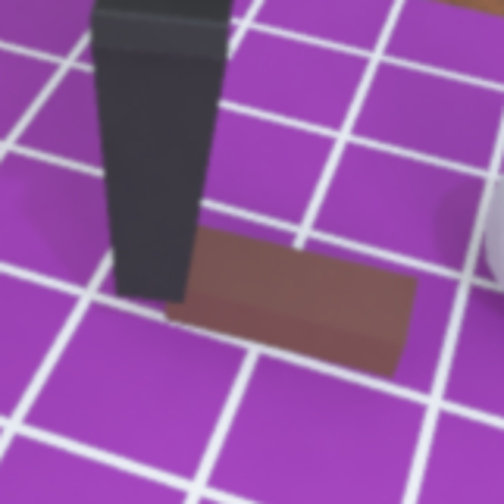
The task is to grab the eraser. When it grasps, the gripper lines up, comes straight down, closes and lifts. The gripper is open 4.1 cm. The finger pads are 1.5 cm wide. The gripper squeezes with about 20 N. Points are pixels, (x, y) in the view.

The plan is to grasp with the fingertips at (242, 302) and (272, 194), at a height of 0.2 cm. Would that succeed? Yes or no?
No
